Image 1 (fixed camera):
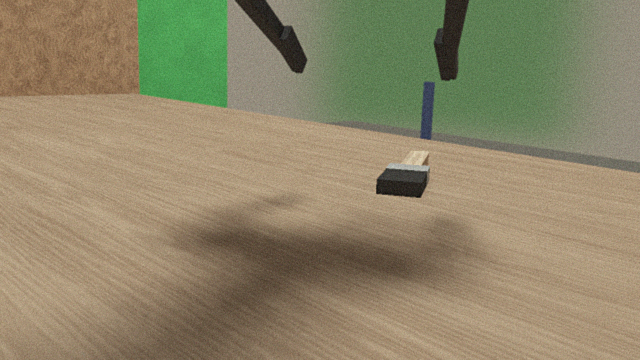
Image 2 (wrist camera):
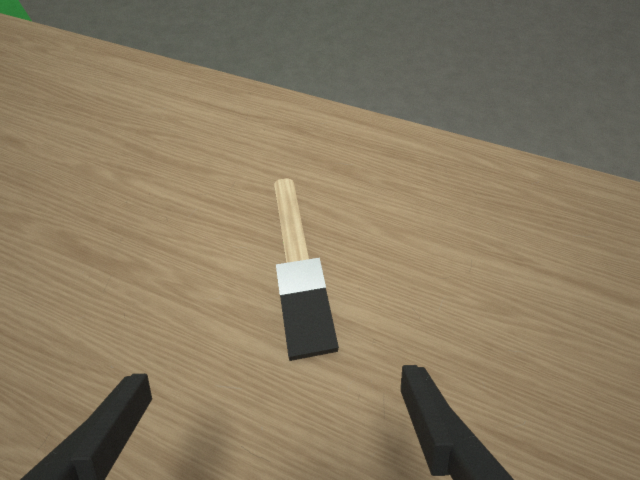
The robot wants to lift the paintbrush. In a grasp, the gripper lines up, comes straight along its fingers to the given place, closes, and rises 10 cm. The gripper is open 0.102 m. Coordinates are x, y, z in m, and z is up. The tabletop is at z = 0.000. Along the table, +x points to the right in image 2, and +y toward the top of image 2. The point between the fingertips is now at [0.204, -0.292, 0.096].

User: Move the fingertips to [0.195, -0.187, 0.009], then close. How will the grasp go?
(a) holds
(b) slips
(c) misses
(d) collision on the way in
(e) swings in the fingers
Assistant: a

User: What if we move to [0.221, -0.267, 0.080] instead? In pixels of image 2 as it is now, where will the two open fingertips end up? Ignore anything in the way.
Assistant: [213, 336] and [420, 330]

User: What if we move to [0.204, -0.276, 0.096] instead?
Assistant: [160, 347] and [396, 340]

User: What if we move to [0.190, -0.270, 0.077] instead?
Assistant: [150, 345] and [358, 339]

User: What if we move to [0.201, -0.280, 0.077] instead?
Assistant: [167, 364] and [382, 358]

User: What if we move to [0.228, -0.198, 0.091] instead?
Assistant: [241, 209] and [418, 206]

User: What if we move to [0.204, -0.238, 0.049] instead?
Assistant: [206, 303] and [372, 299]

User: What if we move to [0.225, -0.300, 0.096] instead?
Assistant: [197, 410] and [454, 401]

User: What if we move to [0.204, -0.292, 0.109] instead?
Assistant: [135, 380] and [408, 371]
